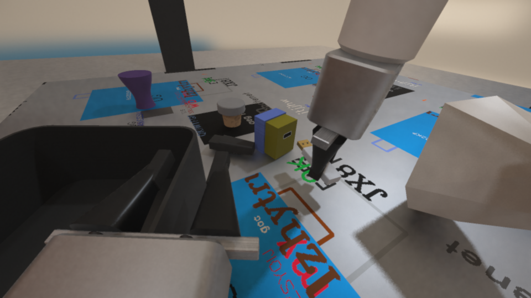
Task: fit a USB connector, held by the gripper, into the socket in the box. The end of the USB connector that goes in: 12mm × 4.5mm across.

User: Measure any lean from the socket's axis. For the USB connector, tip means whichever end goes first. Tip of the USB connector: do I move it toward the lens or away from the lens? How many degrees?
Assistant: Toward the lens, 12°

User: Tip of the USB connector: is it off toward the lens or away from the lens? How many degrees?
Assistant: Away from the lens, 12°

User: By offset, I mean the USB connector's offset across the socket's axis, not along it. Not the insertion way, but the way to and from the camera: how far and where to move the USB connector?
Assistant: 3.8 mm farther from the camera

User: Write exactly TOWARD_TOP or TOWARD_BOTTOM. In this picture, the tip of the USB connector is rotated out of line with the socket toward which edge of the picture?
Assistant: TOWARD_TOP

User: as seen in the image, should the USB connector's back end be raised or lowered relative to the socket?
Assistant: it should be raised.
